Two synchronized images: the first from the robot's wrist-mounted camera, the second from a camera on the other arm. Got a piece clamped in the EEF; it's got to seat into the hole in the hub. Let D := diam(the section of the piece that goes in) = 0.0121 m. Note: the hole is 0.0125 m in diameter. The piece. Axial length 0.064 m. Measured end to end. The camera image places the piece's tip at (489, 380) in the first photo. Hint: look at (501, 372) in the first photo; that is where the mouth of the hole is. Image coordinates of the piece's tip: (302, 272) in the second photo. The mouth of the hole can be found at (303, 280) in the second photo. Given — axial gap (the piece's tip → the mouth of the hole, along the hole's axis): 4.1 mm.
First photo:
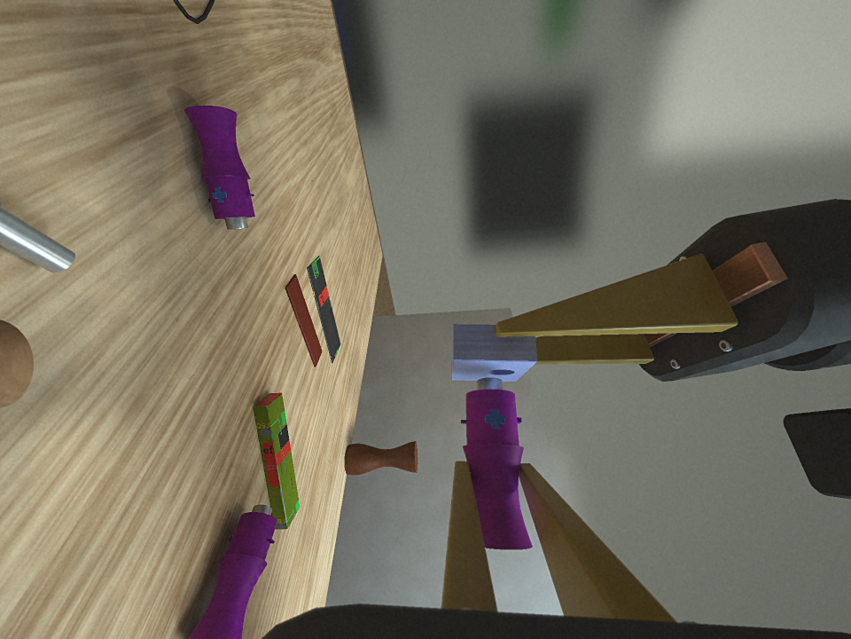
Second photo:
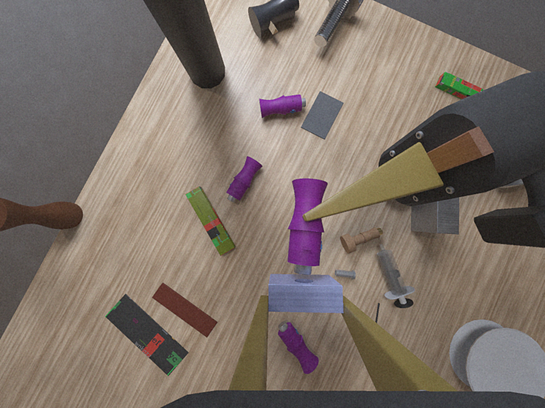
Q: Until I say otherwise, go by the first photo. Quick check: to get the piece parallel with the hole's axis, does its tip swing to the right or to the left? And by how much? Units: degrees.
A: right, 1.0 degrees
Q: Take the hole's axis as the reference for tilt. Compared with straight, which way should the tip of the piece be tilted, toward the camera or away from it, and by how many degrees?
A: Toward the camera, 5.0°
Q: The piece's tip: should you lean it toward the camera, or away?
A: toward
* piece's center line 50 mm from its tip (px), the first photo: (495, 501)
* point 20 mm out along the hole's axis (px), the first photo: (503, 416)
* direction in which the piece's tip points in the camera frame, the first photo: [0.03, -0.90, 0.43]
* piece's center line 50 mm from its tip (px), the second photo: (308, 202)
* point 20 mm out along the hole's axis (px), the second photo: (303, 250)
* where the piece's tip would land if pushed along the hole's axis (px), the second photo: (302, 279)
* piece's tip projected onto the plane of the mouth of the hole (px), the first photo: (489, 372)
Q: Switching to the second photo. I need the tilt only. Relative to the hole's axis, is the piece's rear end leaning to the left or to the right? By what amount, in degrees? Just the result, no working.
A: right, 5.1 degrees
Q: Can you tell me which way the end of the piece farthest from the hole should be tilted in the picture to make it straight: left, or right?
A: Left
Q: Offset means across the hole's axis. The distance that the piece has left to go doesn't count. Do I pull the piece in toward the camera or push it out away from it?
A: Pull it in toward the camera, 6 mm.
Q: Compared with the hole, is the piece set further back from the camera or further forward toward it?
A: Further back
